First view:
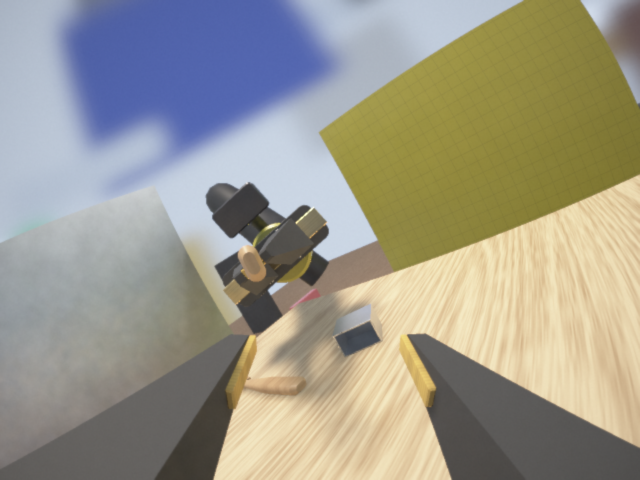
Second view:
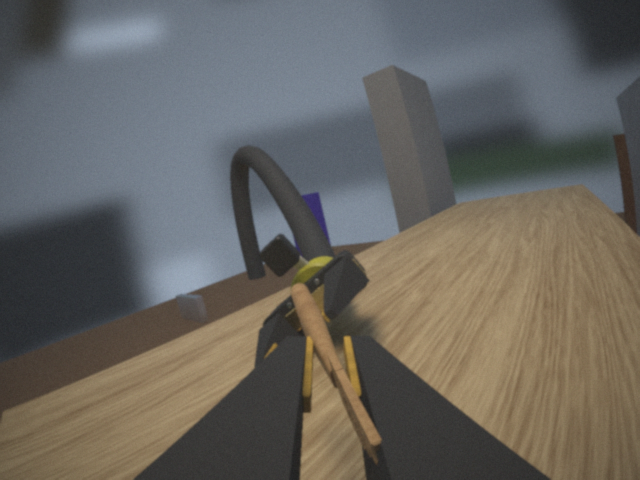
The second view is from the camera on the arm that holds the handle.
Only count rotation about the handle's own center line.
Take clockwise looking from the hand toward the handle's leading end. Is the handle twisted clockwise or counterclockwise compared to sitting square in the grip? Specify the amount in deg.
16° counterclockwise
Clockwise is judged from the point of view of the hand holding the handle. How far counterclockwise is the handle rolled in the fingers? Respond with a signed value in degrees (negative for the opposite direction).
16
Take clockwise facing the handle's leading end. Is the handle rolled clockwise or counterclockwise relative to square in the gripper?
clockwise
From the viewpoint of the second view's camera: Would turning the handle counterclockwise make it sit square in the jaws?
no
